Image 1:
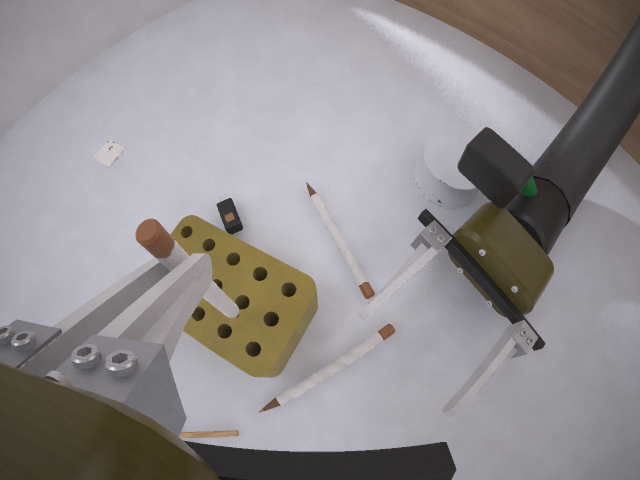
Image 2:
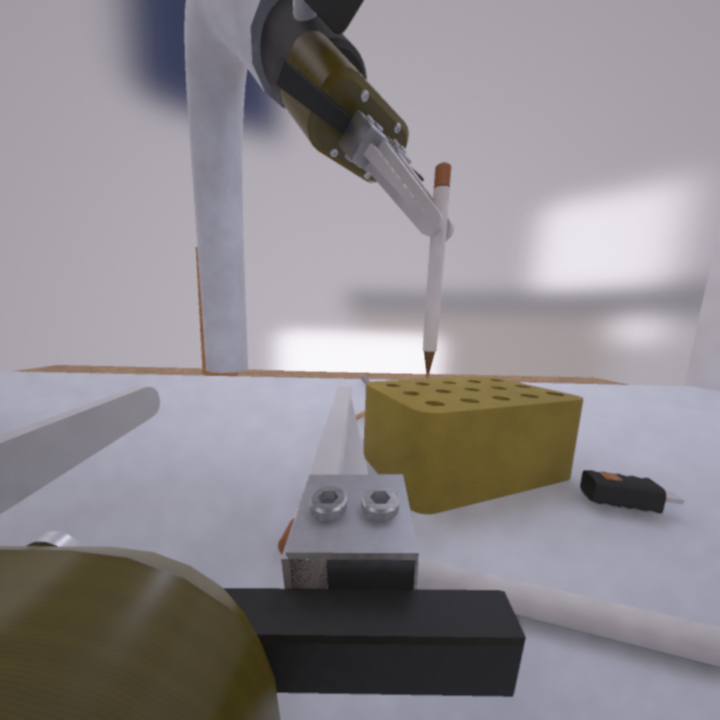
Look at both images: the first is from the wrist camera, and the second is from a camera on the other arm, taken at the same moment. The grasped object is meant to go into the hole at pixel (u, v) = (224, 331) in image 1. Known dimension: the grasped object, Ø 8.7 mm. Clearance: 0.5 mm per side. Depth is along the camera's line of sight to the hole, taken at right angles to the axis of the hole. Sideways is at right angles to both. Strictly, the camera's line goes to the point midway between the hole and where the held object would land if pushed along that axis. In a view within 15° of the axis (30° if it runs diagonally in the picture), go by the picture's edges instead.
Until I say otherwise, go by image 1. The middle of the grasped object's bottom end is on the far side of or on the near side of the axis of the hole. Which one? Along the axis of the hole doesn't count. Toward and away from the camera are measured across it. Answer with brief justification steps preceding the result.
Image 1: leading end at (239, 316), hole at (224, 331)
Image 2: leading end at (427, 379), hole at (422, 383)
Let g be the gap along the axis, d the offset away from image 1's camera, and s the offset downward in image 1
s ≈ -12.5 mm
In image 1 it looks -4.1 mm out along the axis: 0.33 g + 0.94 d + 0.08 s = -4.1
In image 2 it looks 3.3 mm out along the axis: 0.98 g + 0.11 d + 0.16 s = 3.3
Solving: g = 6.0 mm, d = -5.4 mm
Answer: Near side
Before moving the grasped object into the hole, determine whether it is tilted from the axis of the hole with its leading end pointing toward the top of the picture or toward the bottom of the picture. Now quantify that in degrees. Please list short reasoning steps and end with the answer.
Leading end at (239, 316)
50 mm back along its center line: (214, 295)
If it were straight, that would be at (212, 296)
The difference has a component of 2.0 px toward the top of the picture
At about 2.09 px/mm, that's 2.0 / 2.09 = 1.0 mm
Its tail end leans asin(1.0 / 50) = 1° that way, so its leading end points toward the bottom of the picture
Answer: Down, 1°
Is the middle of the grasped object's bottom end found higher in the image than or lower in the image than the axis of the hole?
Higher
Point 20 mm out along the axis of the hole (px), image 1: (214, 325)
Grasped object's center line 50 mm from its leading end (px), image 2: (433, 295)
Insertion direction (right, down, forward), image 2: [-0.03, 0.99, 0.16]
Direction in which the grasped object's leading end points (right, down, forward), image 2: [-0.03, 0.98, 0.18]
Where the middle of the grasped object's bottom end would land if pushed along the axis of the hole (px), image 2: (426, 388)
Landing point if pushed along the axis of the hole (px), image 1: (241, 318)
